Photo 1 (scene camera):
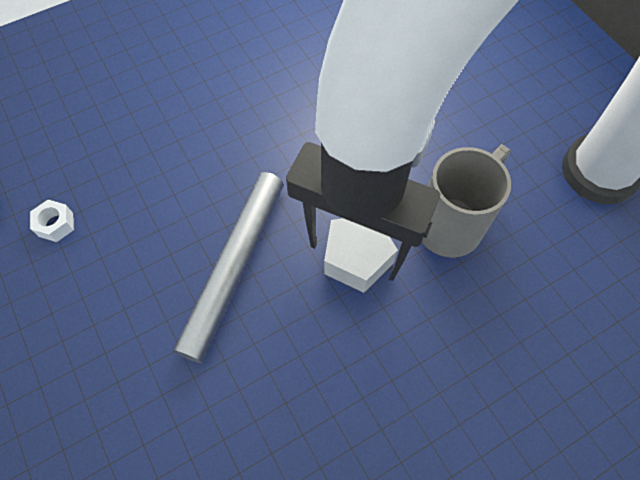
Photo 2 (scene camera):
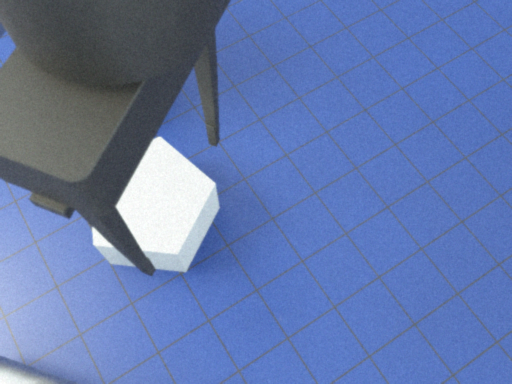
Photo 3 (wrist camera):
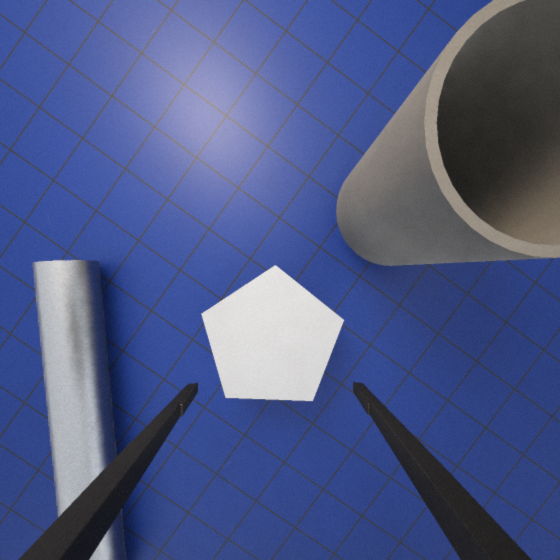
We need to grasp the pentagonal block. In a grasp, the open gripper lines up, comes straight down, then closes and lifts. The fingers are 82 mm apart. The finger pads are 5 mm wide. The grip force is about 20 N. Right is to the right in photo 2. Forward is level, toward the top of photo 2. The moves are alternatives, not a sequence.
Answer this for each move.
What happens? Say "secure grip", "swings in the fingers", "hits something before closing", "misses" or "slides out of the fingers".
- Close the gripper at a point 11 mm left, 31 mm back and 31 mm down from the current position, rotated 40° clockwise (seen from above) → slides out of the fingers
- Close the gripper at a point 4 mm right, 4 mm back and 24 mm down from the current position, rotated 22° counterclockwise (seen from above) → slides out of the fingers
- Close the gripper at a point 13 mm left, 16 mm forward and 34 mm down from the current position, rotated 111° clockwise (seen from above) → secure grip
